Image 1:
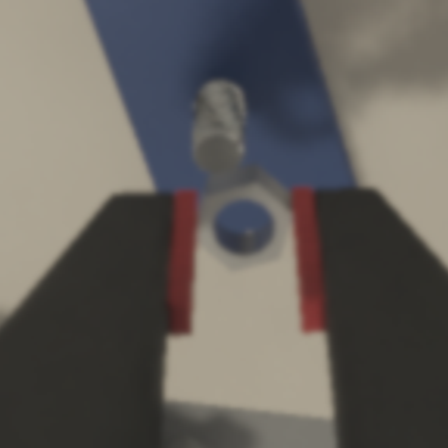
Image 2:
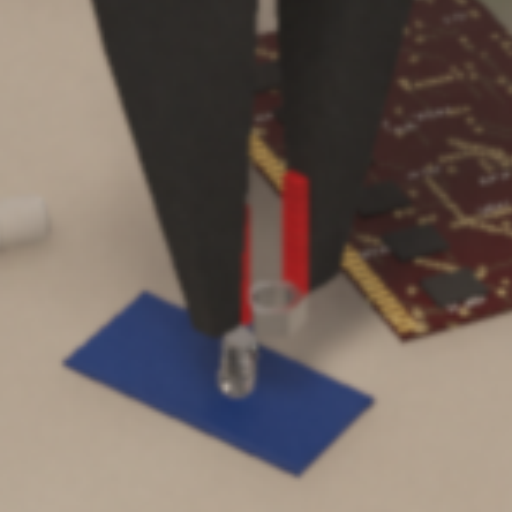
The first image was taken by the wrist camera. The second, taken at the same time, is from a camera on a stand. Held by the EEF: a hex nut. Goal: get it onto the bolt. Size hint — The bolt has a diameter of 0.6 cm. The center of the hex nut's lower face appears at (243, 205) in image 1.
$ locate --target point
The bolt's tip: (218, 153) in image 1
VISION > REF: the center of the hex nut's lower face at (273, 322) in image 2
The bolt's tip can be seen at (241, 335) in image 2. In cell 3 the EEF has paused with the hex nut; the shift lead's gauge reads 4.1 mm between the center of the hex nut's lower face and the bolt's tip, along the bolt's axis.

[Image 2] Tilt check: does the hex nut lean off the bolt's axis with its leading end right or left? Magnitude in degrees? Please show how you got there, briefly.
Leading end at (273, 322)
10 mm back along its center line: (272, 272)
If it were straight, that would be at (278, 276)
The difference has a component of 5.8 px left
At about 6.03 px/mm, that's 5.8 / 6.03 = 1.0 mm
Its tail end leans asin(1.0 / 10) = 6° that way, so its leading end points right
Answer: Right, 6°
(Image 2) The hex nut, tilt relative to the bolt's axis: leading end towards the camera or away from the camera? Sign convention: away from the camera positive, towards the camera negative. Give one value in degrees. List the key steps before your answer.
If it were straight, the hex nut would be seen about 51° from end-on
It's seen about 58° from end-on
Its tail end leans 58 - 51 = 7° away from the camera, so its leading end points towards the camera
Answer: -7
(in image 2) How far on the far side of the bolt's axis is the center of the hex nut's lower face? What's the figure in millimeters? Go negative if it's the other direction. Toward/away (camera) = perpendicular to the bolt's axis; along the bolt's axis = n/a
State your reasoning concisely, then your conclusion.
Image 2: leading end at (273, 322), bolt at (241, 335)
Image 1: leading end at (243, 205), bolt at (218, 153)
Let g be the gap along the axis, d the offset away from image 2's camera, and s the offset to the right in image 2
s ≈ 5.0 mm
In image 2 it looks 2.6 mm out along the axis: 0.78 g + 0.63 d = 2.6
In image 1 it looks 5.7 mm out along the axis: 0.56 g - 0.61 d + 0.57 s = 5.7
Solving: g = 4.1 mm, d = -0.9 mm
Answer: -0.9
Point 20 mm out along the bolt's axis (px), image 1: (214, 266)
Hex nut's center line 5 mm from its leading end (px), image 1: (244, 227)
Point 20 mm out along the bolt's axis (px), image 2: (251, 241)
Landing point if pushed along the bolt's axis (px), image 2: (271, 341)
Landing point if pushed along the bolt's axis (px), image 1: (243, 184)
